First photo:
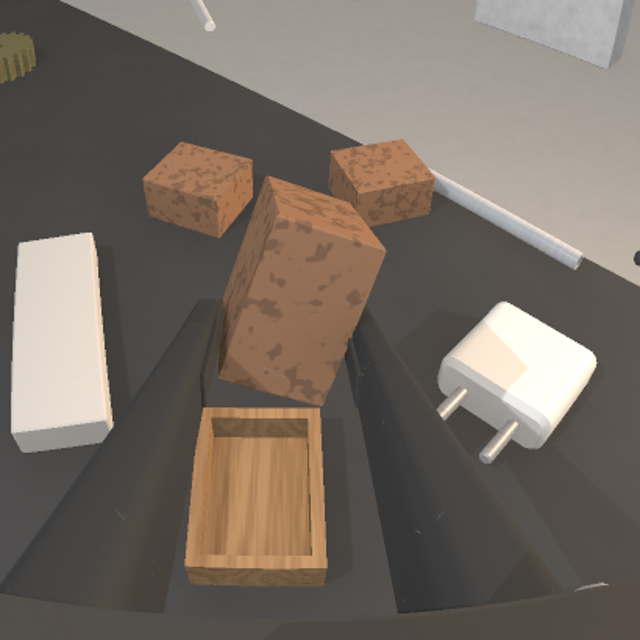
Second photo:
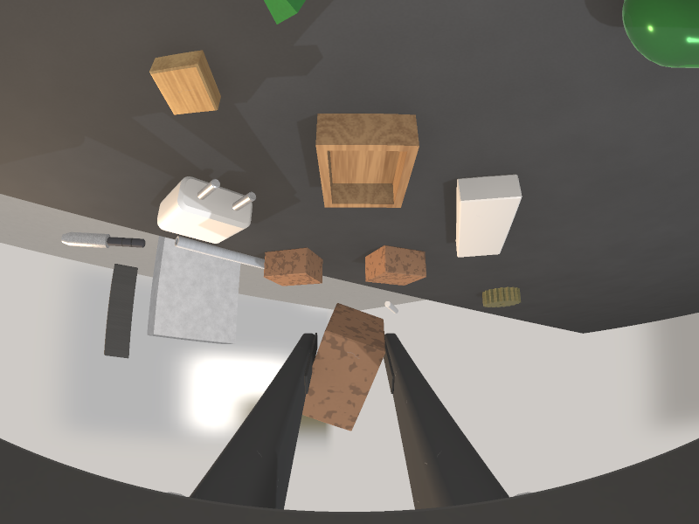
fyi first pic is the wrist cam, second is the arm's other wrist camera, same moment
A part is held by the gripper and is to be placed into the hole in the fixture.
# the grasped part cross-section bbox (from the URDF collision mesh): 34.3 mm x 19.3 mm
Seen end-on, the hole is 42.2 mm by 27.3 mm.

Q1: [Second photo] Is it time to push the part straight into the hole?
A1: No. Swing the part's rear end 20° to the right and 25° nearer to the camera, pivoting on its leading end. Move the part 3.0 mm to the right. Then push it straight in.
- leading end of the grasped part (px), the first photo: (265, 352)
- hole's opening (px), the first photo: (257, 483)
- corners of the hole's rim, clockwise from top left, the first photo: (210, 417), (307, 418), (312, 555), (200, 554)
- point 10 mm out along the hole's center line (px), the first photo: (256, 464)
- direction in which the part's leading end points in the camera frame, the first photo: [-0.33, 0.93, 0.14]
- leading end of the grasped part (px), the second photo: (358, 323)
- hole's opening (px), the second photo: (365, 180)
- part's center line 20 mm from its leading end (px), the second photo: (339, 373)
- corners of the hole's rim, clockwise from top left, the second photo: (327, 150), (407, 151), (394, 204), (332, 204)
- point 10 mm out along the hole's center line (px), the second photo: (365, 203)
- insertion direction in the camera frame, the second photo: [0.00, -0.96, 0.28]
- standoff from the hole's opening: 55.0 mm
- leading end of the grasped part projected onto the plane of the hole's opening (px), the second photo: (357, 180)
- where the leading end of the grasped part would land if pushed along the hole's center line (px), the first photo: (269, 483)
